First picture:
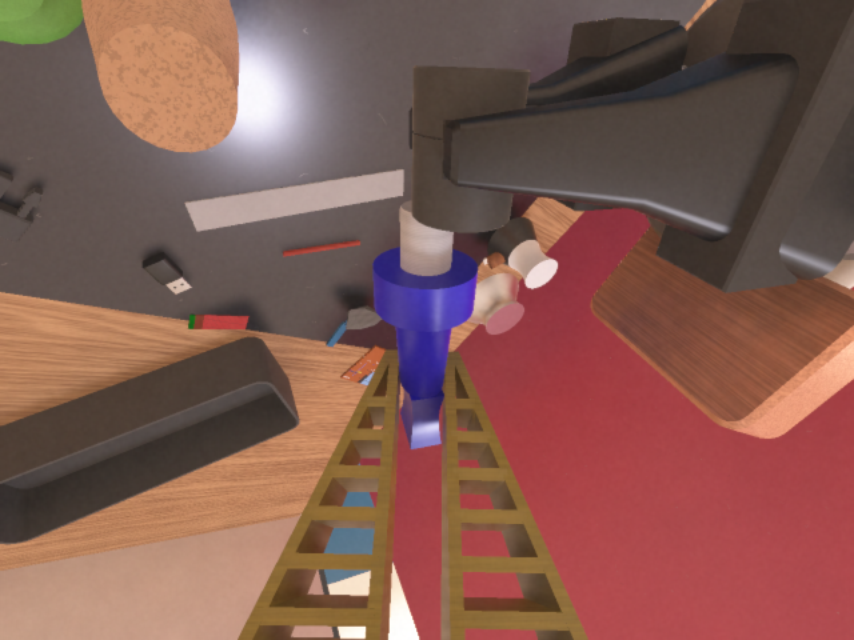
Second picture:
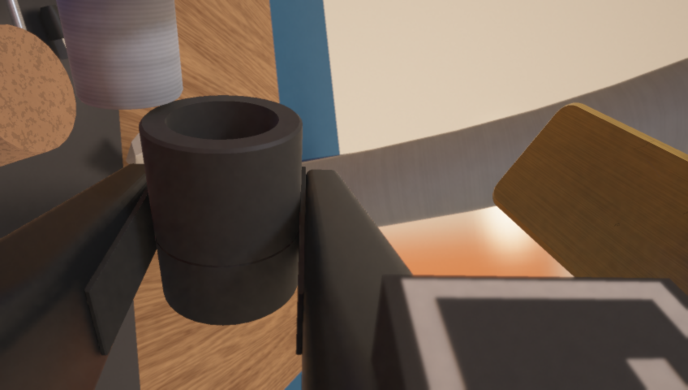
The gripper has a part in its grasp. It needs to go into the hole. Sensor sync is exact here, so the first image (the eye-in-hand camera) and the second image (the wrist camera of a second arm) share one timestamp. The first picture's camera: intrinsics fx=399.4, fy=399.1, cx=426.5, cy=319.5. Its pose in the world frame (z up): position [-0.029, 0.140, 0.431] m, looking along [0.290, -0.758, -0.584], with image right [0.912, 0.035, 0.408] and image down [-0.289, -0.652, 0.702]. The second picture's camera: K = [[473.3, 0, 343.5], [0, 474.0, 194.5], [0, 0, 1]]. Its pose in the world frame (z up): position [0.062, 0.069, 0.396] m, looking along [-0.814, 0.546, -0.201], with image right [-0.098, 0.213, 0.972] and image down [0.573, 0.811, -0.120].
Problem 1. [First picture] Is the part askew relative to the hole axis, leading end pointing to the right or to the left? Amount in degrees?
0 degrees
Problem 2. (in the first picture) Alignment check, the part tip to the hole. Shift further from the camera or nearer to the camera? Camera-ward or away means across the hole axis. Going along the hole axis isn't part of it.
Nearer
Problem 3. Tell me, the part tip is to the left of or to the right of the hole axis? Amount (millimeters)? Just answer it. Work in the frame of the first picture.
7 mm left
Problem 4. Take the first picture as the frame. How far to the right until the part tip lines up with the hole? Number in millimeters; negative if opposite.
+7
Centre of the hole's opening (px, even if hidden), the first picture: (460, 216)
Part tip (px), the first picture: (427, 206)
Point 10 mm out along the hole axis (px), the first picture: (456, 260)
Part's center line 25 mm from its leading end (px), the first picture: (424, 299)
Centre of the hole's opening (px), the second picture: (223, 118)
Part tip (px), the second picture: (132, 94)
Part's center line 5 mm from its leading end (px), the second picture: (126, 55)
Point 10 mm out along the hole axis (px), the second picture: (218, 38)
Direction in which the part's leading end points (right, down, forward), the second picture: [-0.07, 0.88, 0.48]
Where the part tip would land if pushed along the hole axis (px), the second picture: (133, 104)
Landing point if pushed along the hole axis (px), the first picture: (427, 200)
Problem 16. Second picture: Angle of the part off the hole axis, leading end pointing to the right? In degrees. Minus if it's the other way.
0
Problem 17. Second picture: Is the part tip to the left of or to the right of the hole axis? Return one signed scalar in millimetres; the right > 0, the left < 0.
-11
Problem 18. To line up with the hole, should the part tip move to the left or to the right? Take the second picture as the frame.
Right
